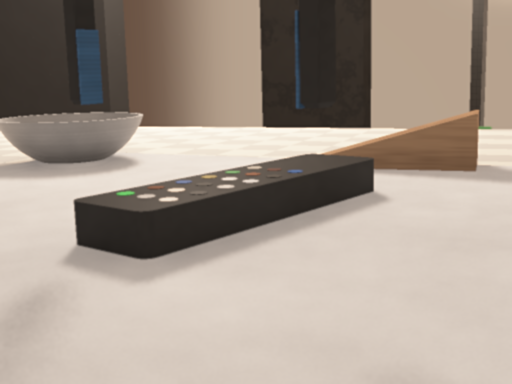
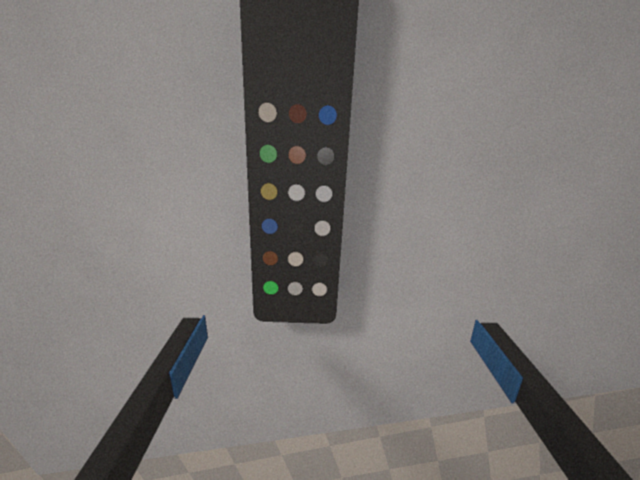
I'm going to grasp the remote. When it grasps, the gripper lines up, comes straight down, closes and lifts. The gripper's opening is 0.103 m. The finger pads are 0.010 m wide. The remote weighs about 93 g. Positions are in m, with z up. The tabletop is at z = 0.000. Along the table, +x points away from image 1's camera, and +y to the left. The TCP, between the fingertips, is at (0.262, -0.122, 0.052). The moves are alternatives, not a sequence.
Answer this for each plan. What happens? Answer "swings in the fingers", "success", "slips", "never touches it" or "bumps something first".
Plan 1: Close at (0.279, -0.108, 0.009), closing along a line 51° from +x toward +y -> success
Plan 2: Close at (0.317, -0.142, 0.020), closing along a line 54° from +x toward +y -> never touches it
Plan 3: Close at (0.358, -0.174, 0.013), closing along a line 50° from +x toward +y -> success
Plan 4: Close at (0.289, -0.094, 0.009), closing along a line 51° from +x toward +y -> success
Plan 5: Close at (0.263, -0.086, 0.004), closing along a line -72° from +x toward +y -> bumps something first
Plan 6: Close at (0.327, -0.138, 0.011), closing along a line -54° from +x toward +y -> bumps something first
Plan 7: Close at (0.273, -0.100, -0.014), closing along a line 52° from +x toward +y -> bumps something first
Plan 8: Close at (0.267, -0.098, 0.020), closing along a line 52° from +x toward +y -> never touches it
